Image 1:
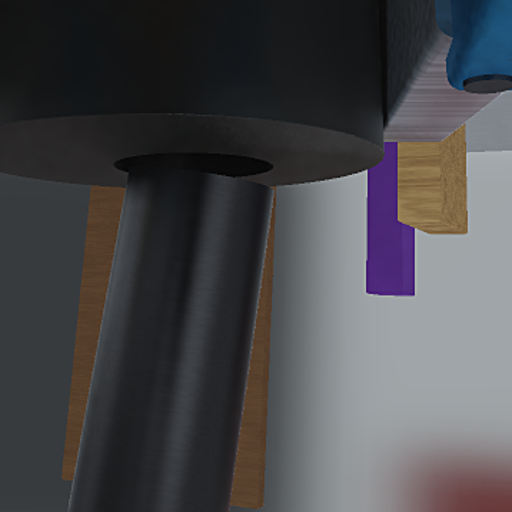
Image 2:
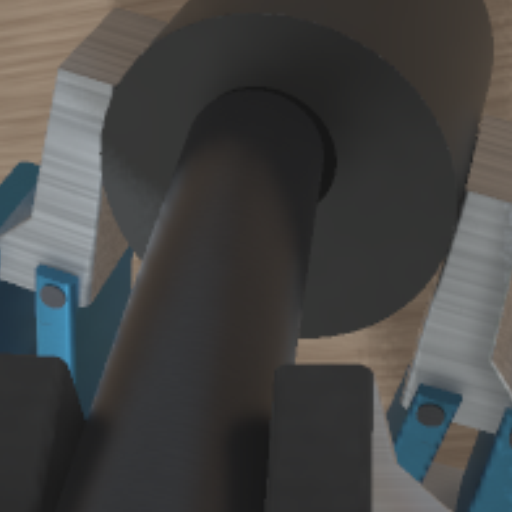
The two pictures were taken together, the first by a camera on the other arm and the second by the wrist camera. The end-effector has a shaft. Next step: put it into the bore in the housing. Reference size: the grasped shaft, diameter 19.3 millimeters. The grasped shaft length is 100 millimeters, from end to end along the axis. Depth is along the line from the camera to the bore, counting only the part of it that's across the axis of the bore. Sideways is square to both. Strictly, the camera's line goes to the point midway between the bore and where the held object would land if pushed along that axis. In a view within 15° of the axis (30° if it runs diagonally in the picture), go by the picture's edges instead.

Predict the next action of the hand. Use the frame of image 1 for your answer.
Swing the shaft's back end 8.1° to the right and 3.2° nearer to the camera, pivoting on its tip. Shift the shaft 1.1 mm to the left and 0.6 mm nearer to the camera. Then slide it straight in.
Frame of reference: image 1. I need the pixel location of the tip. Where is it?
x=202, y=179
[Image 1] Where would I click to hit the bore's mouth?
x=193, y=166
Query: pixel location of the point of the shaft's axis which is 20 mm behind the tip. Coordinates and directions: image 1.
x=176, y=336
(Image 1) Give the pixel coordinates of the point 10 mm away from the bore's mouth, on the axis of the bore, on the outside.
x=192, y=244
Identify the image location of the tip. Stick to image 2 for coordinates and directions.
x=254, y=153
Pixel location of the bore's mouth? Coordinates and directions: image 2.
x=263, y=154
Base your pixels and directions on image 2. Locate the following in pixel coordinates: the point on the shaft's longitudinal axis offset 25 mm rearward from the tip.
x=231, y=246
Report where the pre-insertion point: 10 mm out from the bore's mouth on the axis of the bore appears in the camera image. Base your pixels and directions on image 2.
x=244, y=188
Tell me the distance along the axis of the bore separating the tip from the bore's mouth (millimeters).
1.6 mm
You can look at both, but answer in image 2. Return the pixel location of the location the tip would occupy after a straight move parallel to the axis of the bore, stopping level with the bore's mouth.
x=257, y=148
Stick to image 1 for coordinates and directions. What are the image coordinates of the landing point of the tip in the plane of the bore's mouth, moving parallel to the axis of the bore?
x=202, y=167
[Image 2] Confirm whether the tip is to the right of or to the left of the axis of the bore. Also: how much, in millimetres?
Left, 1.2 mm
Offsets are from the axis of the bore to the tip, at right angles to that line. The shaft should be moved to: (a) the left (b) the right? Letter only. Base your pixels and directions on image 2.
b
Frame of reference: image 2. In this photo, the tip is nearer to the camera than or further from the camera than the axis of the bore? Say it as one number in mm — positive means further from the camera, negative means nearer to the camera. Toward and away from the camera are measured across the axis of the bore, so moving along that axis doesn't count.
-0.4
